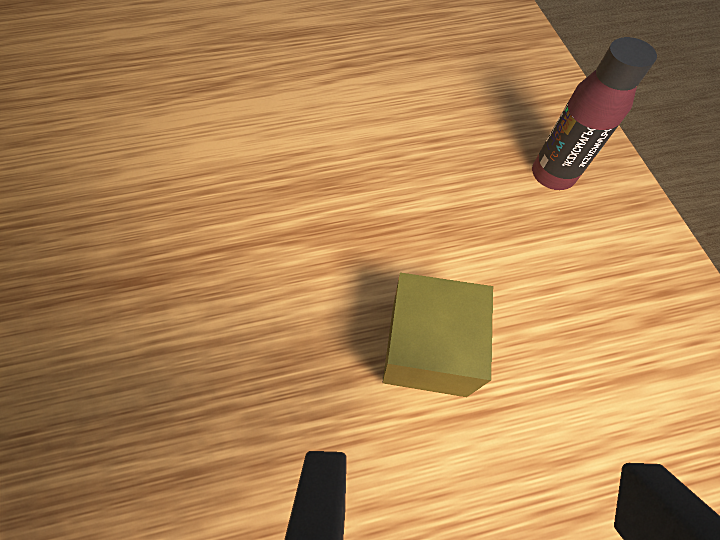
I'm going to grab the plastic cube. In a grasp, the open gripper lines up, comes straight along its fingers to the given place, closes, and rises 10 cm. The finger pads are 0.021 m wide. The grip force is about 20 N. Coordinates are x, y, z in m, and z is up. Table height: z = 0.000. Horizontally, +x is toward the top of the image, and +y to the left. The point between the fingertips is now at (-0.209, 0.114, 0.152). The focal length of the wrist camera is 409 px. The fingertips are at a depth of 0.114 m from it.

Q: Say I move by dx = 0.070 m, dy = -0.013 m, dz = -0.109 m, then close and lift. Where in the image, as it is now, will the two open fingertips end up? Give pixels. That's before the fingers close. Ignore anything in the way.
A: (374, 346) and (500, 350)

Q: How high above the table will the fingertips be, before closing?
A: 0.043 m

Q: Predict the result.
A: It's held firmly, and lifts cleanly.
